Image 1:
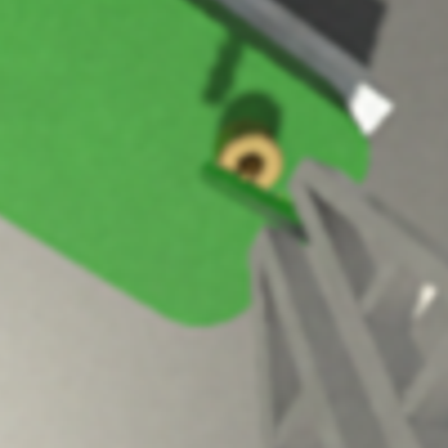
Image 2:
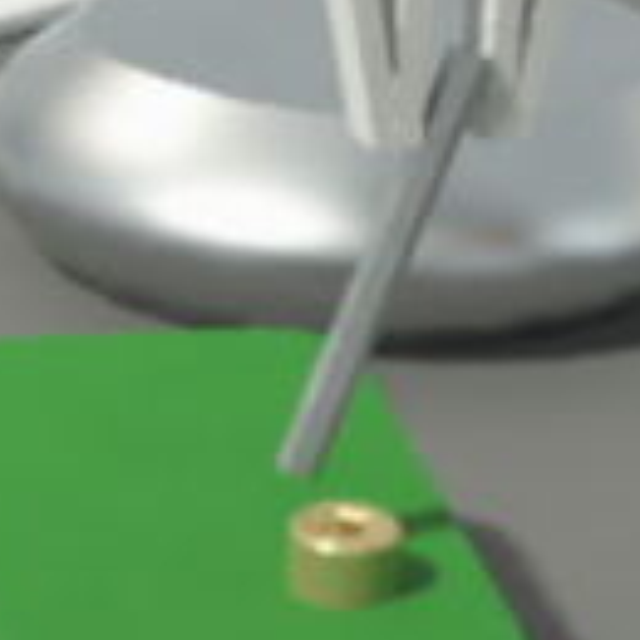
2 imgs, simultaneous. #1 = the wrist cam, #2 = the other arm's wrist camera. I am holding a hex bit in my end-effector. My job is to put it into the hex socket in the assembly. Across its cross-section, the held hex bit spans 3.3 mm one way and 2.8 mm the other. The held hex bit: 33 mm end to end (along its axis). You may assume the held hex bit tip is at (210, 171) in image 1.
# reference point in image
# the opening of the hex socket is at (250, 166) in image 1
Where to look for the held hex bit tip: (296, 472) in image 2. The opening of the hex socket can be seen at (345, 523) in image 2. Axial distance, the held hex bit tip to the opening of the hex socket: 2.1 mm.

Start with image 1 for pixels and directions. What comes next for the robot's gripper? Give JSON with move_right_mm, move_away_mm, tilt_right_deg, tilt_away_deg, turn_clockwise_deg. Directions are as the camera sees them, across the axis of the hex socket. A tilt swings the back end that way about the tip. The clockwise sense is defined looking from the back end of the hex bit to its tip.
{"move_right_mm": 4.8, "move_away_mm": 2.3, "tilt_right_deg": -15, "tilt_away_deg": 12, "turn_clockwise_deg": 12}
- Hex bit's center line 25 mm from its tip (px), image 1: (292, 217)
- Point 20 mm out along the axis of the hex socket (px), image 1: (282, 250)
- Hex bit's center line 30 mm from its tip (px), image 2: (454, 94)
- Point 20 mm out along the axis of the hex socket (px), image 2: (362, 263)
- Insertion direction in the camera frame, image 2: [-0.03, 0.90, 0.43]
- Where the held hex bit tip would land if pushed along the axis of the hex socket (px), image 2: (295, 497)
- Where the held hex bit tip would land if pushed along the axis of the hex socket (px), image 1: (207, 163)
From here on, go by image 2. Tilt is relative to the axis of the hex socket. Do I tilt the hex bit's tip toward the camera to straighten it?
No.
